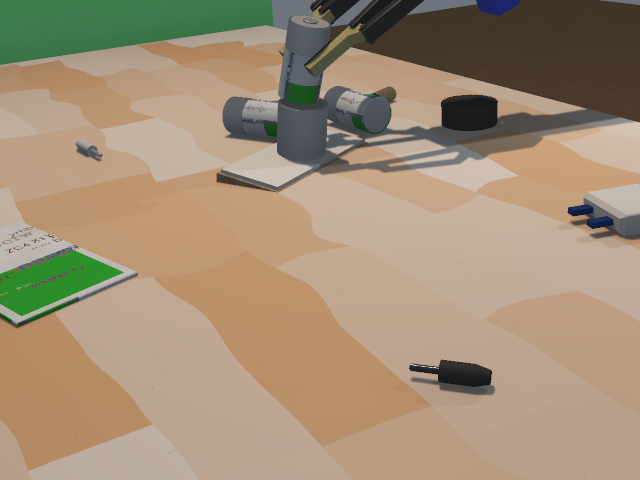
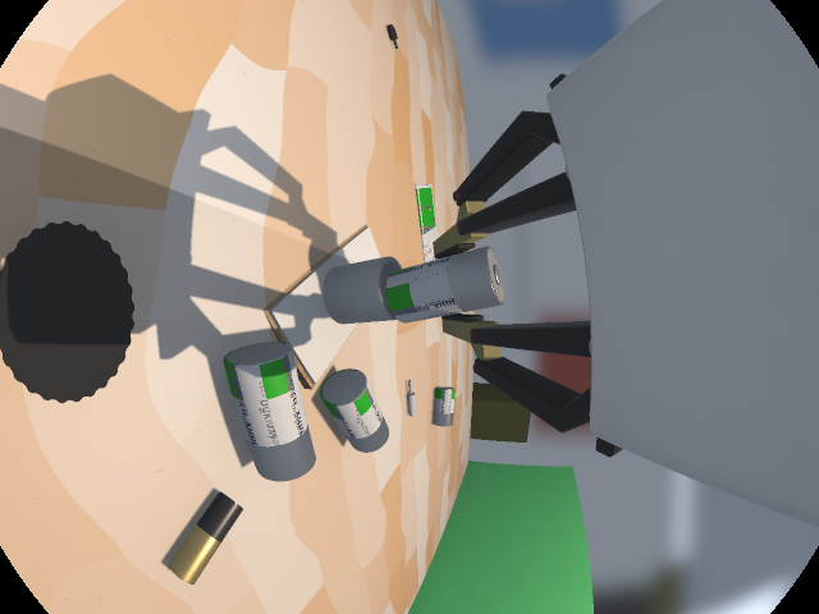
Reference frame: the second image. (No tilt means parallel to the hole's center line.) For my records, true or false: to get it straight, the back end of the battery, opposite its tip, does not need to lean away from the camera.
False

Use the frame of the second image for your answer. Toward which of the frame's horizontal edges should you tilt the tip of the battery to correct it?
Toward the top edge

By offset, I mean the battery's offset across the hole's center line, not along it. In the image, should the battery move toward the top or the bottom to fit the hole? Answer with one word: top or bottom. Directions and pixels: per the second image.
top

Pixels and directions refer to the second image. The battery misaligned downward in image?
Yes
